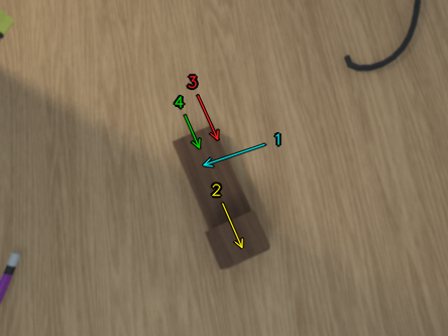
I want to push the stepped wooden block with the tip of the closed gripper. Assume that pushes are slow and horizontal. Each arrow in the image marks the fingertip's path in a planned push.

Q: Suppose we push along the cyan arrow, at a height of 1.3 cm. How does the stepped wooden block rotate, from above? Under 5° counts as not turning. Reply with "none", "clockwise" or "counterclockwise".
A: counterclockwise
